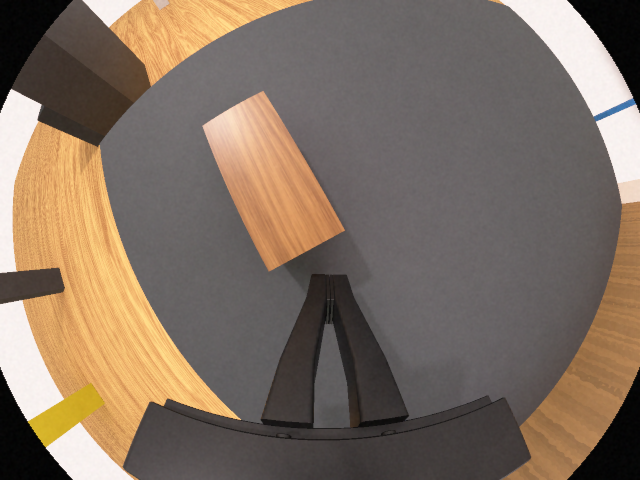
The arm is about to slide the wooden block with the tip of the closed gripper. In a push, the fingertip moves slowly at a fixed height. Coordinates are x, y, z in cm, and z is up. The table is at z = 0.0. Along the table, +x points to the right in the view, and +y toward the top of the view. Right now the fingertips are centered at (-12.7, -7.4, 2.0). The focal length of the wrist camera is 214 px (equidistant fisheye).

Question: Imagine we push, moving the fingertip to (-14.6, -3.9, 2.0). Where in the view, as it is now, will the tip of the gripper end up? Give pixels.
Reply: (299, 234)

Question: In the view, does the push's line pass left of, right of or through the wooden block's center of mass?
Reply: Through it

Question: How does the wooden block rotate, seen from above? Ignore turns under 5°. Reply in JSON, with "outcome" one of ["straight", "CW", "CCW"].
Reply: {"outcome": "straight"}

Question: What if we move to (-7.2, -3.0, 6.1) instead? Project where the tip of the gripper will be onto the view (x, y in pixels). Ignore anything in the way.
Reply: (435, 216)

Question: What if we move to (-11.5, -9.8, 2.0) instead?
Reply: (345, 319)
